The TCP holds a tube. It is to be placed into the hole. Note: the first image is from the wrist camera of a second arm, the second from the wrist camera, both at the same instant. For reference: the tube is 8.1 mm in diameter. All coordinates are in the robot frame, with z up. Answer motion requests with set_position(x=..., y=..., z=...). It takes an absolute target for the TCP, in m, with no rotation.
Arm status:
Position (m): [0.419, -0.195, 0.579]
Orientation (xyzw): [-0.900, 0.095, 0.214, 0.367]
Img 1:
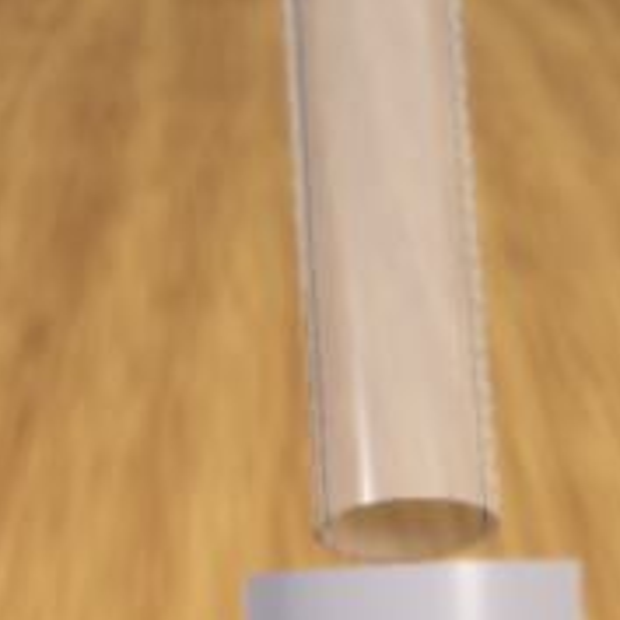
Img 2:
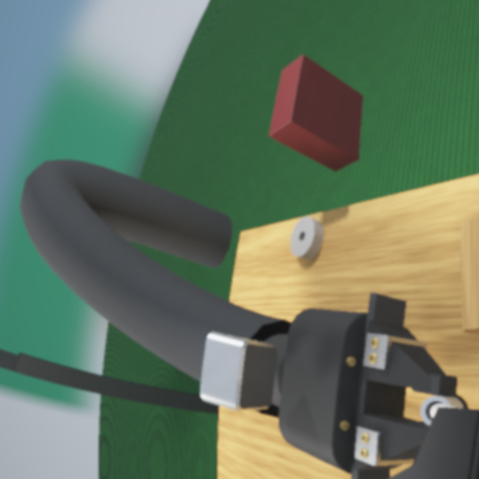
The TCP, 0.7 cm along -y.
set_position(x=0.419, y=-0.202, z=0.579)
